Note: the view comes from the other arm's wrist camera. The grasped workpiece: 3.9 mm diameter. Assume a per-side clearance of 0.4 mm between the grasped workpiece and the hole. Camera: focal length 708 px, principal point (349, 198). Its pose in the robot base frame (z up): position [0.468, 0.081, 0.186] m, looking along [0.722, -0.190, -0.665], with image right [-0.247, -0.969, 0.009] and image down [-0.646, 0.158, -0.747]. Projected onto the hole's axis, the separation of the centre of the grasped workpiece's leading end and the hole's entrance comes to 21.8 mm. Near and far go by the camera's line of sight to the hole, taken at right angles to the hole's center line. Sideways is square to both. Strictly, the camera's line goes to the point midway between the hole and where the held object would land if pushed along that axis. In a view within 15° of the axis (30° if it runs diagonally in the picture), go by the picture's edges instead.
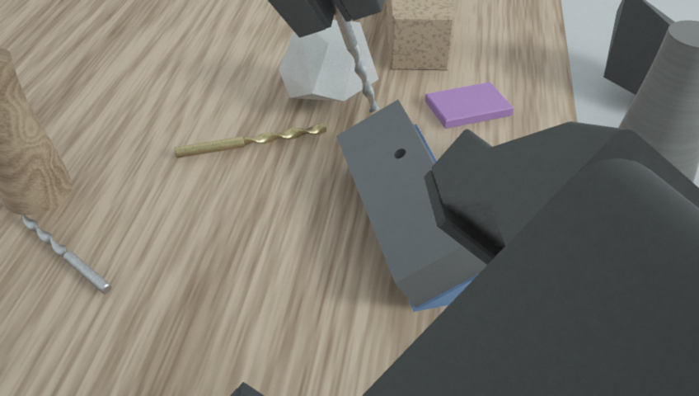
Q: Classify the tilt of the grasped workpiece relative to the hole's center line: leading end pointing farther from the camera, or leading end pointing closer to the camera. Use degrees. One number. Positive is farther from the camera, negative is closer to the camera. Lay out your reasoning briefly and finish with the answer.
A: If it were straight, the grasped workpiece would be seen about 52° from end-on
It's seen about 47° from end-on
Its tail end leans 52 - 47 = 5° closer to the camera, so its leading end points farther from the camera
Final answer: +5

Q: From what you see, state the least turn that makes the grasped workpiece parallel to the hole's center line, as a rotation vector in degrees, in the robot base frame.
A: [-10, 5, -3]

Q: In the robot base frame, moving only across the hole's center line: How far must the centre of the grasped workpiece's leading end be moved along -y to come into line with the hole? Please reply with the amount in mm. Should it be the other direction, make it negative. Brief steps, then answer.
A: Move right ≈ -0.8 mm, along [0.07, -0.88, 0.47]
Move farther from the camera ≈ -2.4 mm, along [1.00, 0.07, -0.04]
y: -0.8 × -0.88 + -2.4 × 0.07 = 0.5 mm
Final answer: -0.5

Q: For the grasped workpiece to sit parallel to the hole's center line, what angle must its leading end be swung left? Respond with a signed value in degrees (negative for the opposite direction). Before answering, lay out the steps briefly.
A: Leading end at (374, 109)
30 mm back along its center line: (351, 44)
If it were straight, that would be at (334, 47)
The difference has a component of 16.3 px right
At about 3.14 px/mm, that's 16.3 / 3.14 = 5.2 mm
Its tail end leans asin(5.2 / 30) = 10° that way, so its leading end points left
Final answer: -10

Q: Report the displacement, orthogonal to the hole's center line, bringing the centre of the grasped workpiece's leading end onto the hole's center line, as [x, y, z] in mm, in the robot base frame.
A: [-2.4, 0.5, -0.3]

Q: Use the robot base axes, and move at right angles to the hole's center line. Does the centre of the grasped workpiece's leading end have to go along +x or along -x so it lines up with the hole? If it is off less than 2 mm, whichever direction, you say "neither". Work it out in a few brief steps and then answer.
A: Move right ≈ -0.8 mm, along [0.07, -0.88, 0.47]
Move farther from the camera ≈ -2.4 mm, along [1.00, 0.07, -0.04]
x: -0.8 × 0.07 + -2.4 × 1.0 = -2.5 mm
Final answer: -x

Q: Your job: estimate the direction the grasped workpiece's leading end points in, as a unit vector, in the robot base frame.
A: [0.09, -0.31, -0.95]

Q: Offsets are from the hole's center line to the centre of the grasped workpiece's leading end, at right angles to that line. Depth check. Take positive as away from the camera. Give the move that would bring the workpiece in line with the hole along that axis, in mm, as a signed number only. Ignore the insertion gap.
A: -2.4

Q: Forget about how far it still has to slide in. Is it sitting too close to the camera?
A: No

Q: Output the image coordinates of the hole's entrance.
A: (399, 153)

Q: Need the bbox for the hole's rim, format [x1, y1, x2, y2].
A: [394, 148, 405, 158]

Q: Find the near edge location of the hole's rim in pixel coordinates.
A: (402, 157)

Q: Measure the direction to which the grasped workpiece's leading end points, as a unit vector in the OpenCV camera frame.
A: [0.27, 0.60, 0.75]

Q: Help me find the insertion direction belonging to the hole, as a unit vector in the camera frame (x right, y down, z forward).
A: [0.45, 0.58, 0.68]

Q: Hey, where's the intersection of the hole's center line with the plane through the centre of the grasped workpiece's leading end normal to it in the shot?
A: (374, 114)
